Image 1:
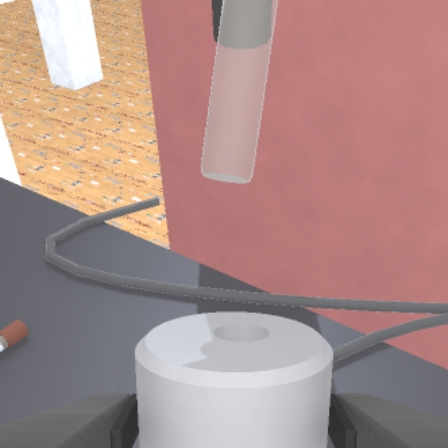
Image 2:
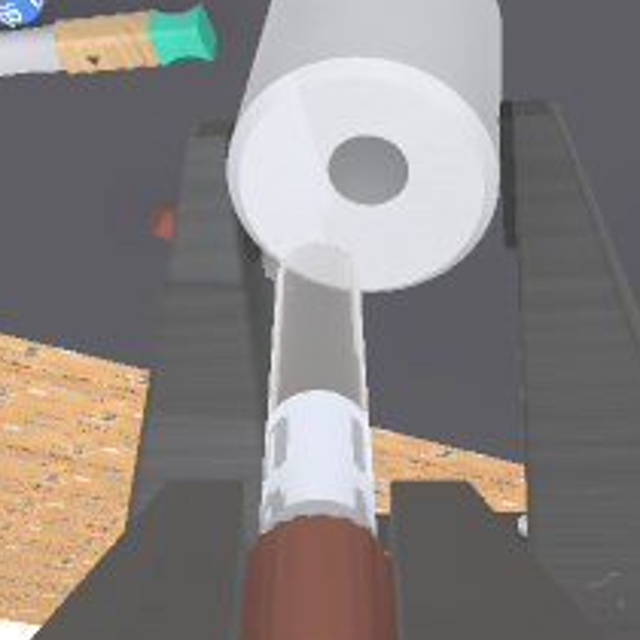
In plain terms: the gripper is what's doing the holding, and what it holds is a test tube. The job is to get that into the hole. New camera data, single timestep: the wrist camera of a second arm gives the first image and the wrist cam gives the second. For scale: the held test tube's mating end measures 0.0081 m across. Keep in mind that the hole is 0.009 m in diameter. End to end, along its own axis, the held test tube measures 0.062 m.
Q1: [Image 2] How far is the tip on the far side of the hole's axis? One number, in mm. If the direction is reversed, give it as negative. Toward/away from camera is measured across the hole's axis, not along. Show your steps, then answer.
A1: Image 2: tip at [318, 277], hole at [368, 170]
Image 1: tip at [225, 178], hole at [241, 332]
Let g be the gap along the axis, d the offset away from image 2's camera, and s the offset to the right in image 2
s ≈ -3.4 mm
In image 2 it looks 10.8 mm out along the axis: 0.54 g + 0.84 d + 0.02 s = 10.8
In image 1 it looks 23.5 mm out along the axis: 0.95 g - 0.32 d - 0.08 s = 23.5
Solving: g = 23.7 mm, d = -2.3 mm
=> -2.3
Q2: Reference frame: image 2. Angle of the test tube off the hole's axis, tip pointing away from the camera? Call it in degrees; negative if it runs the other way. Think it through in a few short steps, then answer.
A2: If it were straight, the test tube would be seen about 37° from end-on
It's seen about 24° from end-on
Its rear end leans 37 - 24 = 13° nearer to the camera, so its tip points further from the camera
=> 13
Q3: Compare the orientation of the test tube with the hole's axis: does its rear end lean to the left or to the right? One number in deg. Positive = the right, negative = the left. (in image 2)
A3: 4
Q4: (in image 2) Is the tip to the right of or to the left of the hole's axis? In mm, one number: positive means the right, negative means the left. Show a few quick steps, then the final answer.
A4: Tip at [318, 277], hole at [368, 170]
Gap along the axis ≈ 23.8 mm
Pushed straight in, it lands at [341, 148]
Its miss has a component of 30.5 px to the left
Scale that way ≈ 9.02 px/mm
Offset = 30.5 / 9.02 = 3.4 mm
=> -3.4
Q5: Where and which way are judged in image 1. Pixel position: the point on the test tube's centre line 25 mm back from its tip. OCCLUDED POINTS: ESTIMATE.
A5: [249, 7]
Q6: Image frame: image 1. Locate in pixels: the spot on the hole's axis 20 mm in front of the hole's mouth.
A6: [243, 206]
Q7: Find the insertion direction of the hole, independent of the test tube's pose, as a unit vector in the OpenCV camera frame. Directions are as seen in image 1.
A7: [-0.01, 0.95, 0.31]
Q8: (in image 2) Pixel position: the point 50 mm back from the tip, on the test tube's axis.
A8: [317, 588]
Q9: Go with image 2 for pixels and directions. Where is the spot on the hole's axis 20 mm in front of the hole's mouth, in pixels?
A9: [352, 278]
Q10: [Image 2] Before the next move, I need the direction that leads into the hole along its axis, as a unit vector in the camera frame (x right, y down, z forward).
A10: [0.11, -0.69, 0.71]
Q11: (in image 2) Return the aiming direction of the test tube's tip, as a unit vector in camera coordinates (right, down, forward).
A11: [0.00, -0.52, 0.85]
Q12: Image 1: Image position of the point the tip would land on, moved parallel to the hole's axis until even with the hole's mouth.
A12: [225, 326]
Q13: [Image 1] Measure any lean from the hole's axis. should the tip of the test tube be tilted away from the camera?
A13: yes
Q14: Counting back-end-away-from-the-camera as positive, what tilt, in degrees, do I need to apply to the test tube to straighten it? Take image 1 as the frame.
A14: -12 degrees
